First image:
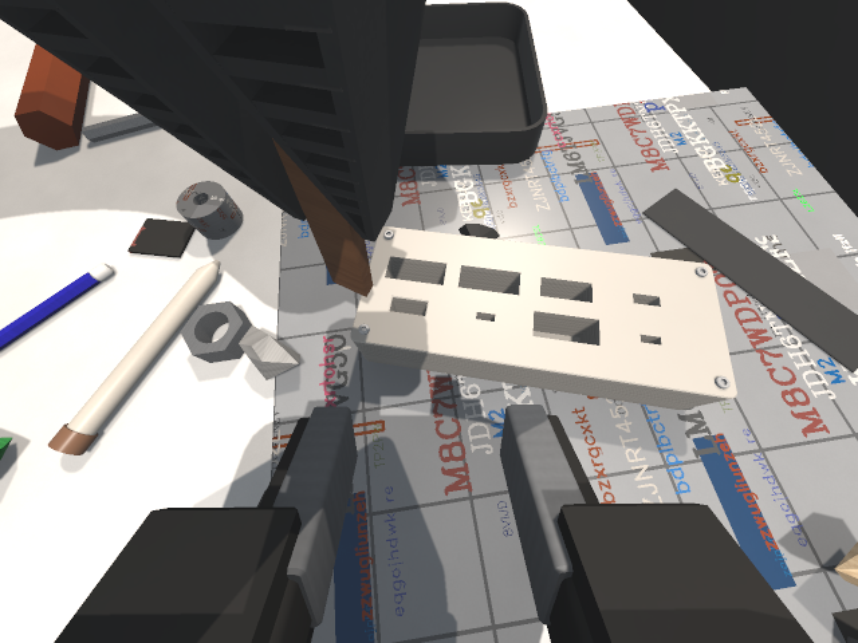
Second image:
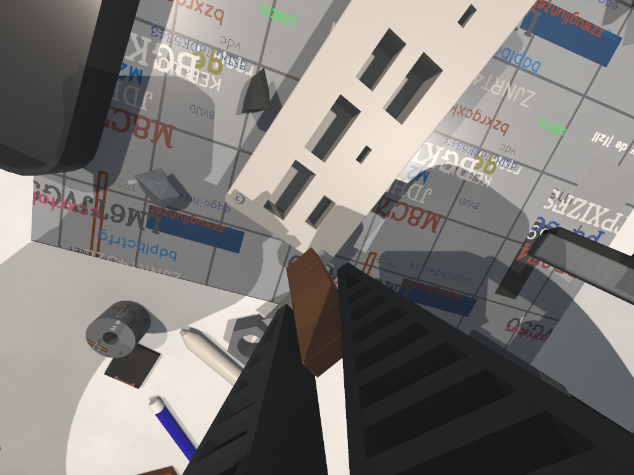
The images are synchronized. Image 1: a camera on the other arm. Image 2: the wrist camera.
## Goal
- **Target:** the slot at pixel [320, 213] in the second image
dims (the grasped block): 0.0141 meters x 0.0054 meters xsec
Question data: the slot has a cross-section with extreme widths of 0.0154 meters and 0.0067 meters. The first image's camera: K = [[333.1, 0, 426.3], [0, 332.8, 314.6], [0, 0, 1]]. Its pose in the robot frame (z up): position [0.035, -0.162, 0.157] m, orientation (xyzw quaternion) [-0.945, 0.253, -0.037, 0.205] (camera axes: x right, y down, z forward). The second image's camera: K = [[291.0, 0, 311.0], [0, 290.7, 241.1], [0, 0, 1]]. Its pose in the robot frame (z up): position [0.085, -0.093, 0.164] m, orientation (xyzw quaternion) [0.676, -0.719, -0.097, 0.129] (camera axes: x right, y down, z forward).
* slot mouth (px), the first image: (408, 306)
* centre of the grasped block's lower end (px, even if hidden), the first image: (353, 284)
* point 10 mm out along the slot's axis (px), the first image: (406, 295)
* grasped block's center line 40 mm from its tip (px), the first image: (332, 217)
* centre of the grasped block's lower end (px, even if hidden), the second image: (302, 261)
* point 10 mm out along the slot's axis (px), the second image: (322, 218)
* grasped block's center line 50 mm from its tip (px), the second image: (323, 320)
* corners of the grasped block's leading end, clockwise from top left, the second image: (287, 267), (311, 248), (317, 255), (294, 275)
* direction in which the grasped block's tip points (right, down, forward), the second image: [-0.14, -0.24, 0.96]
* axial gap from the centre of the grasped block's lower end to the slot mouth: 18.5 mm
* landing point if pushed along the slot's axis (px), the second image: (301, 247)
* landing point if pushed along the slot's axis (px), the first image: (363, 305)
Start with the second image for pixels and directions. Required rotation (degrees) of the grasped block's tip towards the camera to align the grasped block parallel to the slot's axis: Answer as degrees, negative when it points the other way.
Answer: 3
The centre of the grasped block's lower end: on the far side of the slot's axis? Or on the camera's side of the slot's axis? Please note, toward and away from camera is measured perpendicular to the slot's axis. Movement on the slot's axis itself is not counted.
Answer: far side
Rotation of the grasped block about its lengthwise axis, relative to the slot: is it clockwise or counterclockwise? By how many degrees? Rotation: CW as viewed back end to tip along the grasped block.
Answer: clockwise, 15°
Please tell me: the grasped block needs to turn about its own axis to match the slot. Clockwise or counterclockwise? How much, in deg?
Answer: counterclockwise, 15°
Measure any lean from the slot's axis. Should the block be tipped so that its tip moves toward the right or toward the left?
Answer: Its tip should move toward the right.
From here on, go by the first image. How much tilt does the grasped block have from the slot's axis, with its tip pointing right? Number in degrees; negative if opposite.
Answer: -5
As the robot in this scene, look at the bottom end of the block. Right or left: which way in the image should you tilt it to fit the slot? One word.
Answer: right
